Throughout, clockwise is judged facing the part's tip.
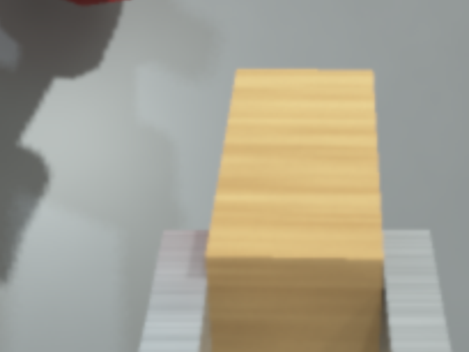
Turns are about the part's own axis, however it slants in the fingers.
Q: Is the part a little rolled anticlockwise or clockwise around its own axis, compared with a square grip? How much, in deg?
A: 0.0°
